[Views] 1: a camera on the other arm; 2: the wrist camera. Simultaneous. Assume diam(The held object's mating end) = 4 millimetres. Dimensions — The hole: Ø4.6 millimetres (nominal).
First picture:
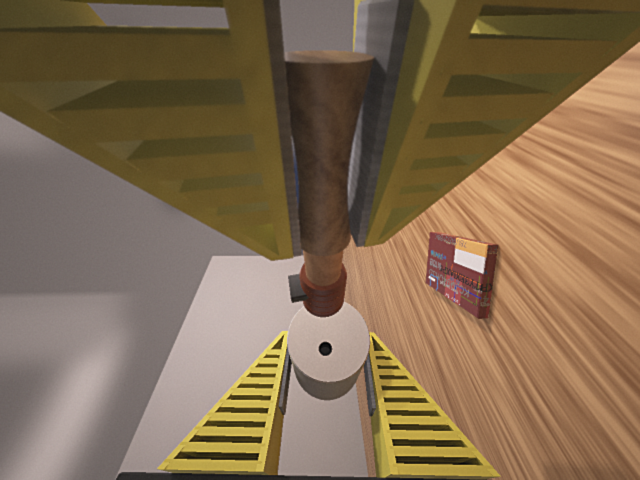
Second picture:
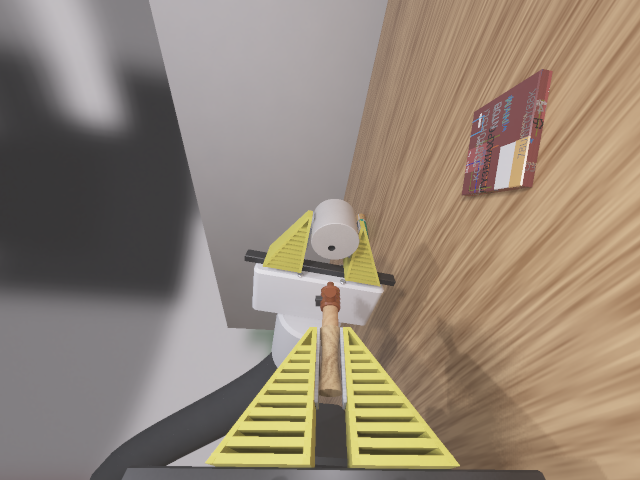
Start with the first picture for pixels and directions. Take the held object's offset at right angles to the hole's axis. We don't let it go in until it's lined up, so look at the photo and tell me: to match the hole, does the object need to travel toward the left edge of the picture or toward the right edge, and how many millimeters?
Toward the right edge, 1.1 mm
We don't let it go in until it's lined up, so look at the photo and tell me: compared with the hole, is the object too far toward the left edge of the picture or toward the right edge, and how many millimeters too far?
Toward the left edge, 1.1 mm
